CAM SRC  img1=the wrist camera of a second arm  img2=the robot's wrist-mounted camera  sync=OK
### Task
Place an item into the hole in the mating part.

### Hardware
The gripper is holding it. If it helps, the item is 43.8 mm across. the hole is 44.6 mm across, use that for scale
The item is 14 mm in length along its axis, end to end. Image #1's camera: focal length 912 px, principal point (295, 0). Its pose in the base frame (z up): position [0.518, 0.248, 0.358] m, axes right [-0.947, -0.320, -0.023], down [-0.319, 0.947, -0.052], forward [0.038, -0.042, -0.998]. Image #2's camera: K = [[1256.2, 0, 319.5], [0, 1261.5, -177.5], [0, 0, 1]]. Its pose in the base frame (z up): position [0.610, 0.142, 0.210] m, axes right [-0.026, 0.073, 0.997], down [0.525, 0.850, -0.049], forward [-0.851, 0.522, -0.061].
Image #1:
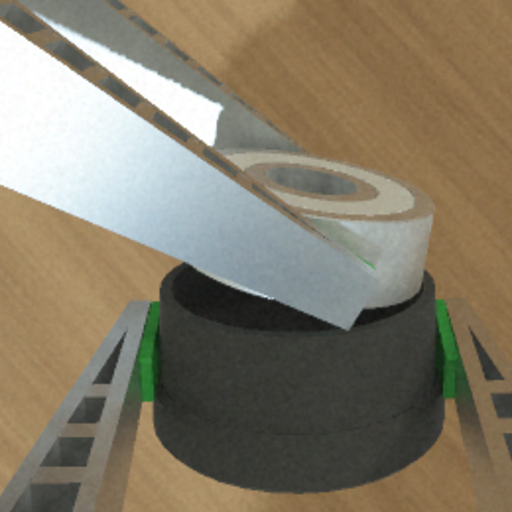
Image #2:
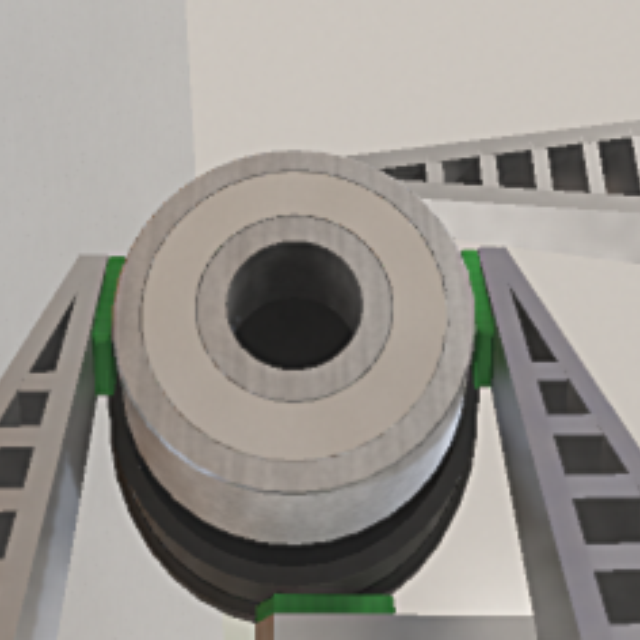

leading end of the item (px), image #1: (298, 257)
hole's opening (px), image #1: (297, 281)
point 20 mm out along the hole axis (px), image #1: (296, 169)
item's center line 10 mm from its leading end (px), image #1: (307, 202)
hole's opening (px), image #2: (294, 370)
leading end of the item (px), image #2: (293, 358)
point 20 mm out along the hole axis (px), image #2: (294, 320)
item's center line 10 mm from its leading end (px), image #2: (294, 319)
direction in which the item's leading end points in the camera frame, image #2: [-0.02, 0.76, 0.65]
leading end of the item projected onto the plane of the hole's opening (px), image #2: (293, 368)
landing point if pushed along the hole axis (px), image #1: (299, 281)
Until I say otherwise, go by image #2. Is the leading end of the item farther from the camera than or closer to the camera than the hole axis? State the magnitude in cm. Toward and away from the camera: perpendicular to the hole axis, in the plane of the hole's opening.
farther, 0.03 cm
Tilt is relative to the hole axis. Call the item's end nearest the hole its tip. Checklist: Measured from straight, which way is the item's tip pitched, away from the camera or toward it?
The tip is pitched 10° toward the camera.
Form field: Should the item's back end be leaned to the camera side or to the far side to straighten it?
The back end should be leaned 10° to the camera side.
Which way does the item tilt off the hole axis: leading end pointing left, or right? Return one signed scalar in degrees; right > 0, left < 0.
0
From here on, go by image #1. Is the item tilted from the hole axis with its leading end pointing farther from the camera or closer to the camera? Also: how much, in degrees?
0 degrees
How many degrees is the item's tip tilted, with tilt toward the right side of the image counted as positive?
-10°
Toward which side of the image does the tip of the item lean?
Left
